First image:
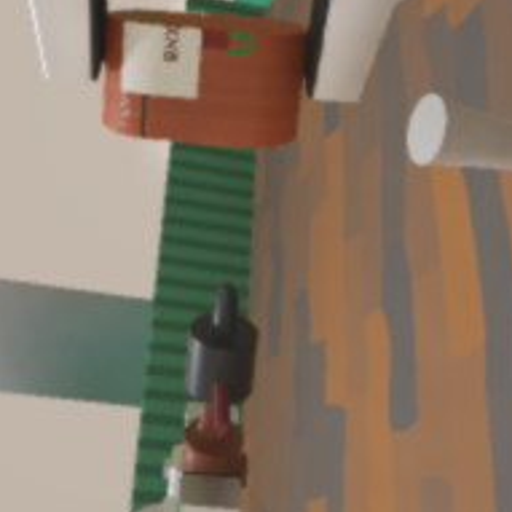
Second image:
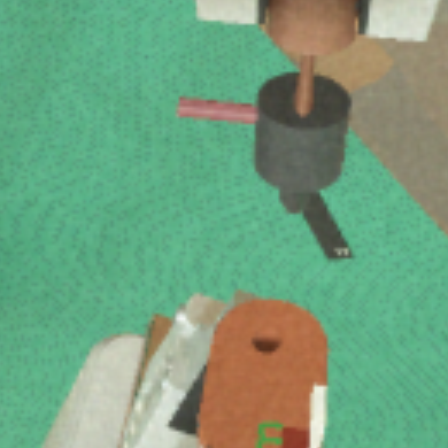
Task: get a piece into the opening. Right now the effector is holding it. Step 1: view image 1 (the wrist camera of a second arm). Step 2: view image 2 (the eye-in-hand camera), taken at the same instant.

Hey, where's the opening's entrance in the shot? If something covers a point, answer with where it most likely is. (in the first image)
[242, 131]
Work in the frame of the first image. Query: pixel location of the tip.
[228, 285]
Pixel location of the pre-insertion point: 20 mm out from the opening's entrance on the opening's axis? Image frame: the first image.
[230, 251]
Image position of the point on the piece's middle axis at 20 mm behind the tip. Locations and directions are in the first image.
[218, 391]
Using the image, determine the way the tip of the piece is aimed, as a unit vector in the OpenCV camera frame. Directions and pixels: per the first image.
[0.08, -0.97, -0.25]
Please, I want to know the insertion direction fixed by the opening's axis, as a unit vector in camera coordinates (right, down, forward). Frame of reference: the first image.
[0.08, -0.97, -0.25]
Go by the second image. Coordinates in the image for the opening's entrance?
[266, 341]
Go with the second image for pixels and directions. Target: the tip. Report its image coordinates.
[293, 209]
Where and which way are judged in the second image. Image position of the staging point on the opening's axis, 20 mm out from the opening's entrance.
[274, 246]
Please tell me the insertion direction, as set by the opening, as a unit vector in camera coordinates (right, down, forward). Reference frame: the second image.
[-0.07, 0.83, 0.55]
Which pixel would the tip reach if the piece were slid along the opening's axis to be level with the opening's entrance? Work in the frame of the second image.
[280, 341]
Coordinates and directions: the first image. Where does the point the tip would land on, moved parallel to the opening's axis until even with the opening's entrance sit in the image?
[243, 127]
